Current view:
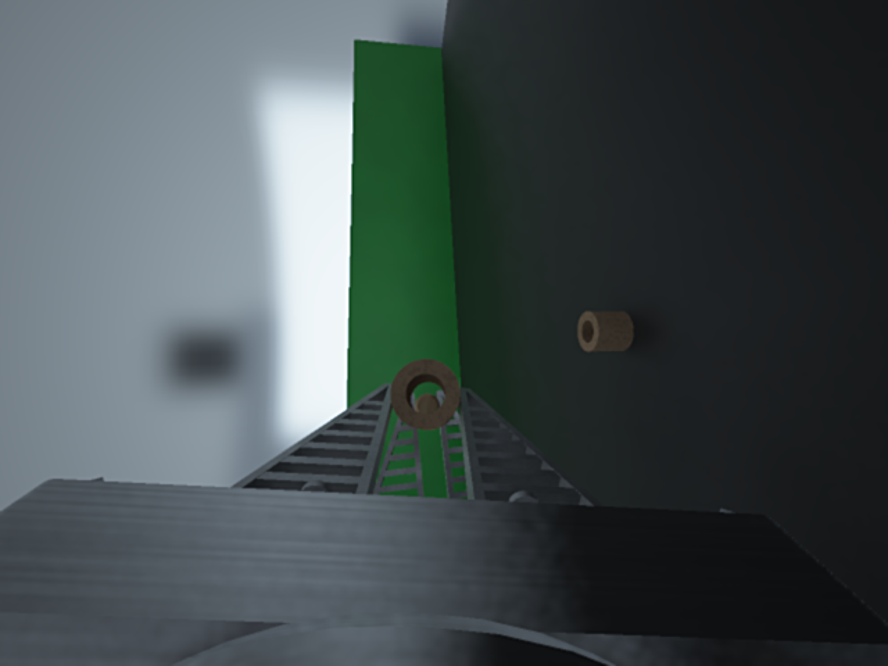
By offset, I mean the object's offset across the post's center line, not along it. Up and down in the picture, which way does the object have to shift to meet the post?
Down
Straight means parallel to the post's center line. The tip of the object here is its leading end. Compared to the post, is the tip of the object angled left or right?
Right.
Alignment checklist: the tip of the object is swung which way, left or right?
right
